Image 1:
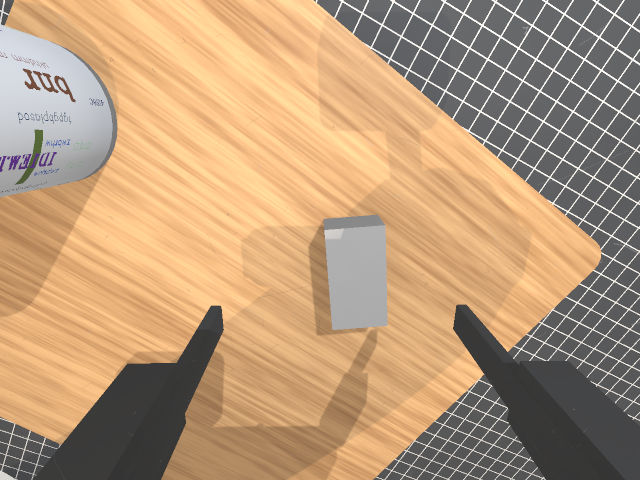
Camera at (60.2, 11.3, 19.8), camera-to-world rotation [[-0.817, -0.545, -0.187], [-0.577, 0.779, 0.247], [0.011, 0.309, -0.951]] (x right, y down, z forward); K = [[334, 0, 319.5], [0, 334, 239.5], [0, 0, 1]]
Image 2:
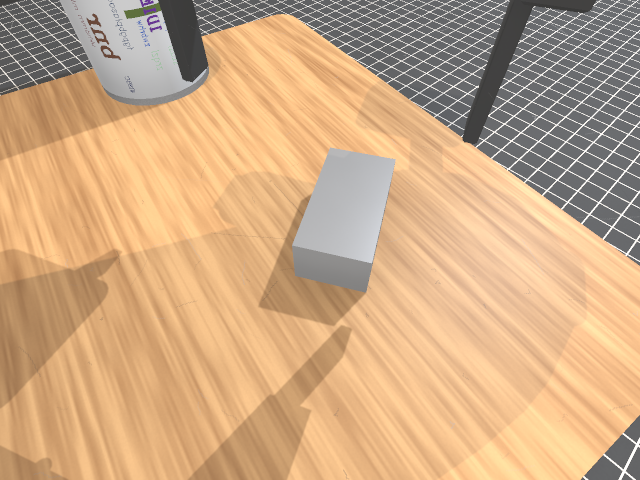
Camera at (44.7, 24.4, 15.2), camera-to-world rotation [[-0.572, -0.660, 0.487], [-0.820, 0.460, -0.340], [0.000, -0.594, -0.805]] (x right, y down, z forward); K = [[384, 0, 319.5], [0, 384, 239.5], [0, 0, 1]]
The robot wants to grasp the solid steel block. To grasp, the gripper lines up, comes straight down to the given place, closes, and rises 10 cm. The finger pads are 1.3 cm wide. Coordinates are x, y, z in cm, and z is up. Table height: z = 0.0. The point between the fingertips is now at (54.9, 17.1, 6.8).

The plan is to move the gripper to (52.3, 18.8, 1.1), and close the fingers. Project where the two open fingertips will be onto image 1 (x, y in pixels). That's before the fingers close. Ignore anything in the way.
(269, 309) and (430, 308)

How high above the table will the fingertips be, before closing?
1.1 cm

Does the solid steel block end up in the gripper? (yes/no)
yes

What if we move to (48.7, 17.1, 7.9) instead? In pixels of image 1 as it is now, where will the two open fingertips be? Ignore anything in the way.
(337, 399) and (564, 397)

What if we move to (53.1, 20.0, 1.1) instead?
(247, 316) and (407, 315)

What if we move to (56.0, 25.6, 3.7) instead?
(146, 383) and (320, 382)

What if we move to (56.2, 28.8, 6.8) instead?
(87, 466) and (283, 464)

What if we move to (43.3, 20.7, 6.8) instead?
(378, 474) and (568, 472)

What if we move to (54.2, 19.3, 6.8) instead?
(211, 357) and (432, 356)
